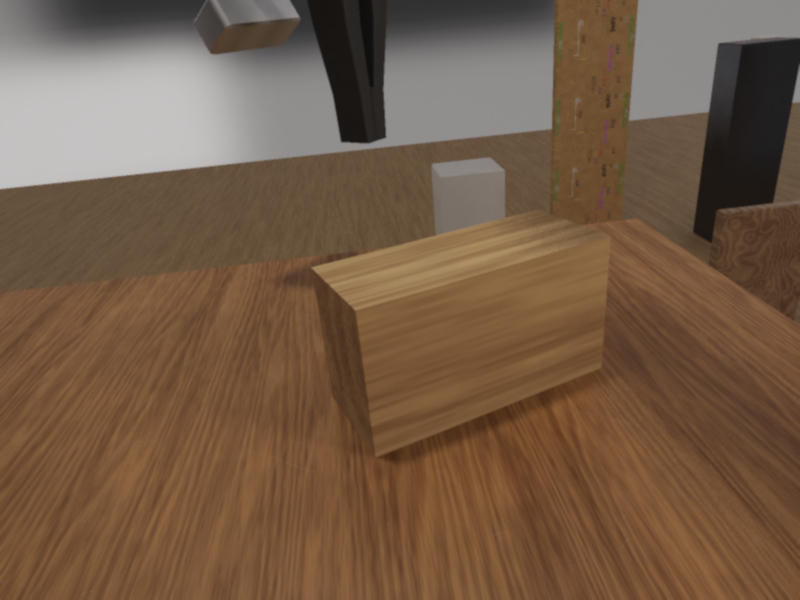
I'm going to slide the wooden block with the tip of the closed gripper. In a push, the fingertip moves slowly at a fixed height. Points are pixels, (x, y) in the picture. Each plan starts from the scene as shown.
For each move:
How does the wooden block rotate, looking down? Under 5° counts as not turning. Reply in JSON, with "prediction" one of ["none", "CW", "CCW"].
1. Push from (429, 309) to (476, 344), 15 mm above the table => {"prediction": "CW"}
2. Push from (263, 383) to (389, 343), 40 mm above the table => {"prediction": "none"}
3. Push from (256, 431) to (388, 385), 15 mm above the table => {"prediction": "none"}
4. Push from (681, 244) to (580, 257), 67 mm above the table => {"prediction": "none"}
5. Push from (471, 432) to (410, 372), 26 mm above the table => {"prediction": "CW"}
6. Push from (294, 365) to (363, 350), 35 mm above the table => {"prediction": "none"}
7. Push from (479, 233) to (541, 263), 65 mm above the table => {"prediction": "CW"}
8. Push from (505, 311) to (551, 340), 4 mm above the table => {"prediction": "CW"}
